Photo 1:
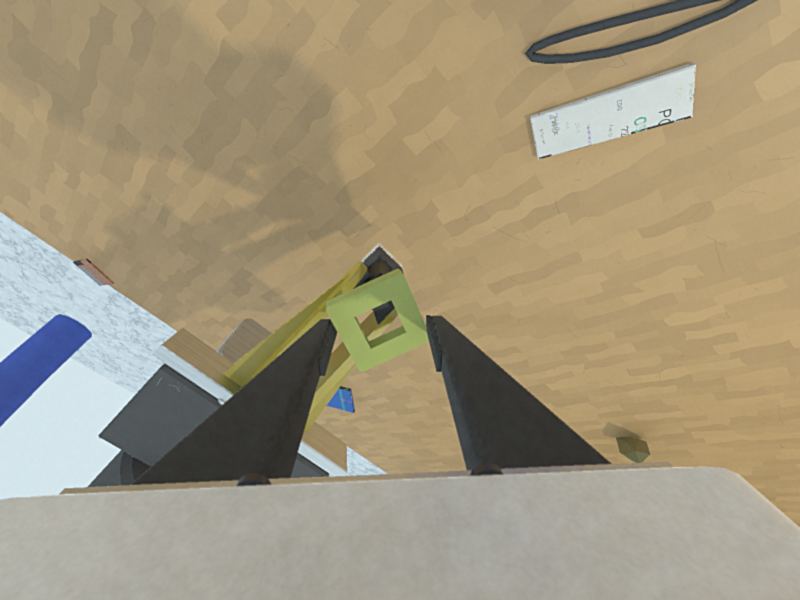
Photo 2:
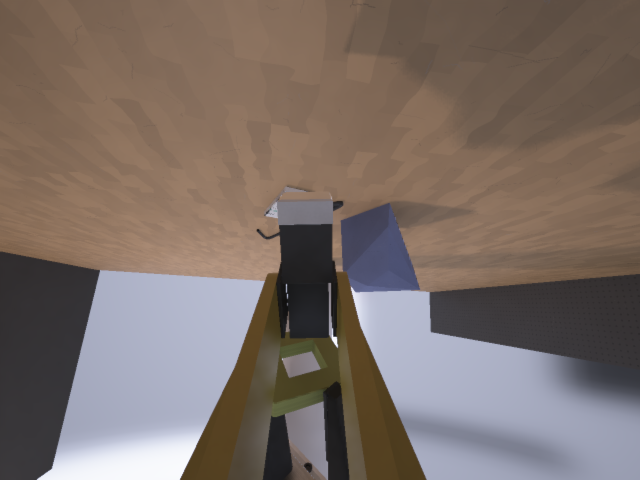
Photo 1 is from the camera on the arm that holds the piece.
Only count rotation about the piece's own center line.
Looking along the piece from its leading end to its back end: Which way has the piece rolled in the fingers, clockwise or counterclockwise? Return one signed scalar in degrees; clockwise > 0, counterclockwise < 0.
21

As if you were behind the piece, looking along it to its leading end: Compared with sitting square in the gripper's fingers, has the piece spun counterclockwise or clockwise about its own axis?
Counterclockwise

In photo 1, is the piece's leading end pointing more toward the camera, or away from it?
Away

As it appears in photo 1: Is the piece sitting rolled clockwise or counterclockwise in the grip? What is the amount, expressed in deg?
Counterclockwise, 21°

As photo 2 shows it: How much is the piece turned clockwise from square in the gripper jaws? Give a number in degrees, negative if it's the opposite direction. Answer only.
21
